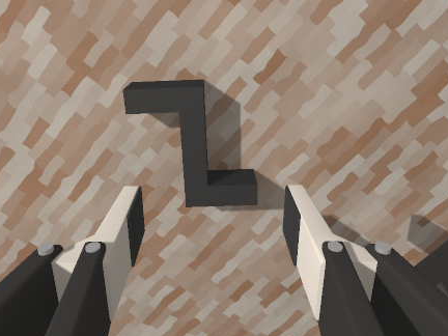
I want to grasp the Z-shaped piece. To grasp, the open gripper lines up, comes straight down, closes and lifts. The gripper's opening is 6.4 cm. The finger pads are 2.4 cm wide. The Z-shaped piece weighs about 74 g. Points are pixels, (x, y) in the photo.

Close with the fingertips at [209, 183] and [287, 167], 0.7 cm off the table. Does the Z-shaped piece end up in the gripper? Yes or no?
No
